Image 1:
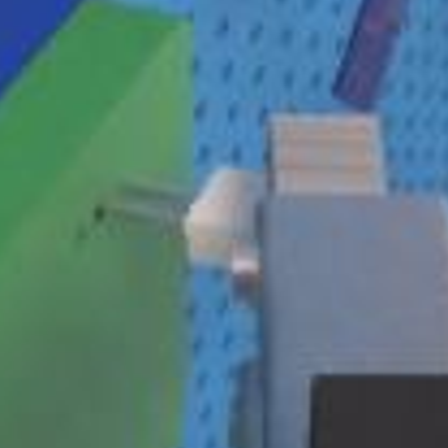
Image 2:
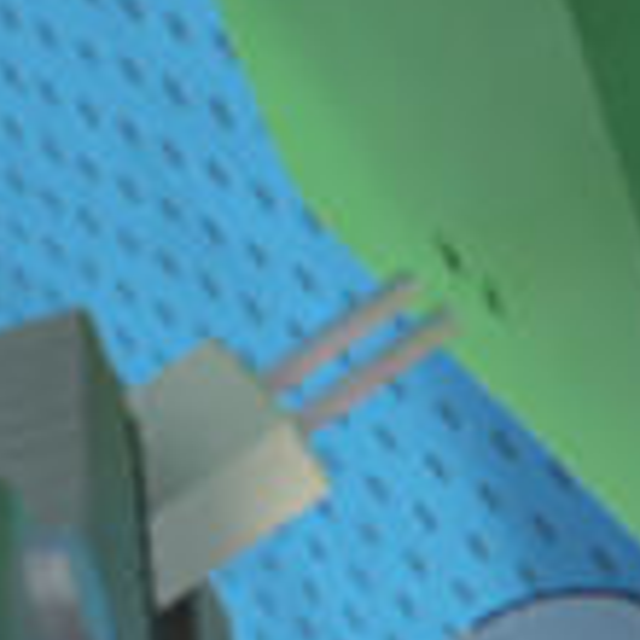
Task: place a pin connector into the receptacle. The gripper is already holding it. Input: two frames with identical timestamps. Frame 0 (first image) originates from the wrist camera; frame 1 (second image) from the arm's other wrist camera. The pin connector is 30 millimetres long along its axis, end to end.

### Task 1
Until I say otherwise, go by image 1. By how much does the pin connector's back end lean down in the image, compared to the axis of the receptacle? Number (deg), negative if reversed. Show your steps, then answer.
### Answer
Tip at (112, 195)
10 mm back along its center line: (216, 215)
If it were straight, that would be at (216, 223)
The difference has a component of 8.1 px up in the image
At about 11.52 px/mm, that's 8.1 / 11.52 = 0.7 mm
Its back end leans asin(0.7 / 10) = 4° that way, so its tip points down in the image
=> -4

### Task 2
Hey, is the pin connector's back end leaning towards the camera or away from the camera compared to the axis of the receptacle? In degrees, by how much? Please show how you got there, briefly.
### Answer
Tip at (112, 195)
10 mm back along its center line: (216, 215)
If it were straight, that would be at (216, 223)
The difference has a component of 1.9 px towards the camera
At about 3.21 px/mm, that's 1.9 / 3.21 = 0.6 mm
Its back end leans asin(0.6 / 10) = 3° that way, so its tip points away from the camera
=> Towards, 3°

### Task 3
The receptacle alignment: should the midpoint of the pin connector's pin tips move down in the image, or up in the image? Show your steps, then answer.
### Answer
Tip at (112, 195), receptacle at (90, 224)
Gap along the axis ≈ 1.1 mm
Pushed straight in, it lands at (101, 192)
Its miss has a component of 33.6 px up in the image
Scale that way ≈ 11.32 px/mm
Offset = 33.6 / 11.32 = 3.0 mm
=> Down
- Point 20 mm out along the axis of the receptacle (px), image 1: (301, 282)
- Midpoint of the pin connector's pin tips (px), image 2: (433, 297)
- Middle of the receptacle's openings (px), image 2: (468, 276)
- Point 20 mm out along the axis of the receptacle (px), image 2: (72, 512)
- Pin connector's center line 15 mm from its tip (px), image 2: (153, 492)
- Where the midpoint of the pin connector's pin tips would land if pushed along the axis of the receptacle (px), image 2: (455, 284)

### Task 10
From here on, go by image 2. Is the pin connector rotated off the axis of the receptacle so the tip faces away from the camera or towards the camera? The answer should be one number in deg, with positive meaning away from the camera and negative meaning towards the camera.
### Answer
-3

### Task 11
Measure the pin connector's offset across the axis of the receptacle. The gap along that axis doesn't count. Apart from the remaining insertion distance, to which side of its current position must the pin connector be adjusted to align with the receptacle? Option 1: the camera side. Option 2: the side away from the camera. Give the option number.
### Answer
1

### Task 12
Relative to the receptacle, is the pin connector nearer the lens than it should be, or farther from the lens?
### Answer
Farther
